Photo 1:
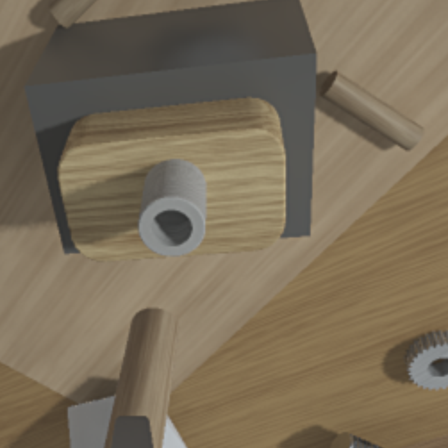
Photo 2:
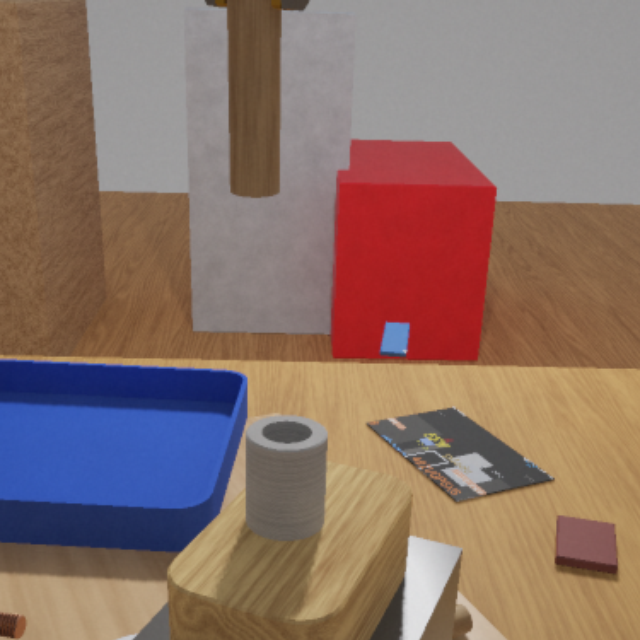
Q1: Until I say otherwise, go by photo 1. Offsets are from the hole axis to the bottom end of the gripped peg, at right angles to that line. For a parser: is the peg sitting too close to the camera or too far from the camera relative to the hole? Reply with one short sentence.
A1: It is too close to the camera.

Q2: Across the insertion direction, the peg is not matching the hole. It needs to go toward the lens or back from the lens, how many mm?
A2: Back from the lens, 8 mm.

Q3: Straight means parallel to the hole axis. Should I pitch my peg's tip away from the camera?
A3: Yes.

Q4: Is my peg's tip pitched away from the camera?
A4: No.

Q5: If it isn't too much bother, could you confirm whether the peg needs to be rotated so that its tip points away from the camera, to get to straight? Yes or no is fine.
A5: Yes

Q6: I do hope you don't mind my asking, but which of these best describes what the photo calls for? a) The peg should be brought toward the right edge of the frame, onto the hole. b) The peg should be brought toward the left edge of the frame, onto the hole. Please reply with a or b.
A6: a

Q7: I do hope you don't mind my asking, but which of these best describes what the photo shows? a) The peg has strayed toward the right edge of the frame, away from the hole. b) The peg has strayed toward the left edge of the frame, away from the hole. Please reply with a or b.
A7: b

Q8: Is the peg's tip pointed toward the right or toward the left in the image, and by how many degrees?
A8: Toward the right, 3°

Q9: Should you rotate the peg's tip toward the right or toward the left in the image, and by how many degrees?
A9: Toward the left, 3°
